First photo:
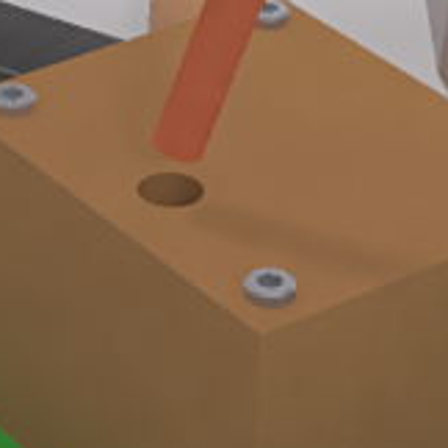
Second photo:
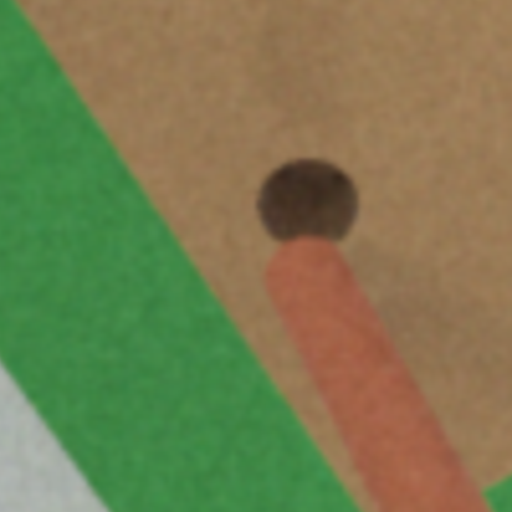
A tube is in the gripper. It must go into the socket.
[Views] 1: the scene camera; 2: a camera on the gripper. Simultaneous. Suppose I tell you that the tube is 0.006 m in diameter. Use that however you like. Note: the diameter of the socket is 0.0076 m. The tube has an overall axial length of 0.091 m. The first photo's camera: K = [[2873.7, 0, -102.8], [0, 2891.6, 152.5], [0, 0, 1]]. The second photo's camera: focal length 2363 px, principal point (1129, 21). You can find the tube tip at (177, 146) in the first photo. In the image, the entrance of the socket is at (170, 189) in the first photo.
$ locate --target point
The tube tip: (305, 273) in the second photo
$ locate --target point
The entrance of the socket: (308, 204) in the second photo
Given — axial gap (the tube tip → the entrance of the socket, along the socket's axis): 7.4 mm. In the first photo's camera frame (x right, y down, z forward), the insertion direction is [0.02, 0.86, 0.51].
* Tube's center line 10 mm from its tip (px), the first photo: (206, 72)
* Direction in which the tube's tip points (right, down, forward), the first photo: [-0.26, 0.79, 0.55]
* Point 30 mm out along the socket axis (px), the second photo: (280, 357)
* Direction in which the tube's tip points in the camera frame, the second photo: [-0.51, -0.34, 0.79]
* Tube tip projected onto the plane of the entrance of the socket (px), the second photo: (310, 239)
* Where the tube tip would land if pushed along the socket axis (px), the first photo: (175, 203)
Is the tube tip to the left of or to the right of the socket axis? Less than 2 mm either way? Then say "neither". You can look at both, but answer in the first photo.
neither
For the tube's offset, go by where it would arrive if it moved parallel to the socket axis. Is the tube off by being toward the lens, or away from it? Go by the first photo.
Toward the lens, 3 mm.
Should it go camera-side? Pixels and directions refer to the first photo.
No.
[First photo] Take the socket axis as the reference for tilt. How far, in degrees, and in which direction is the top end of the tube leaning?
16° to the right
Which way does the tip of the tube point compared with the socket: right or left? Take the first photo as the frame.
Left
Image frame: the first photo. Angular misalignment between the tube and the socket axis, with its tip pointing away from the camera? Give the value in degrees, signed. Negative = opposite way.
3
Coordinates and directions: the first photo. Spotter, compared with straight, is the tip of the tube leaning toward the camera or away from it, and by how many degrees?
Away from the camera, 3°
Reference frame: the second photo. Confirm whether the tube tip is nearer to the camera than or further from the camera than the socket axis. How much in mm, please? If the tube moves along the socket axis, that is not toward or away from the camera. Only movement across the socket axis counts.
3 mm further
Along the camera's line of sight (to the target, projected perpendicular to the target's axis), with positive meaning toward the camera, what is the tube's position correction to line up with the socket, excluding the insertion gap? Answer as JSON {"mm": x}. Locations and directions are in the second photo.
{"mm": 3}
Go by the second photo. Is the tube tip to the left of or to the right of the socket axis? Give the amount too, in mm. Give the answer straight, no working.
1 mm right
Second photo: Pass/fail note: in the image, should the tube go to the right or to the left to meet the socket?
To the left
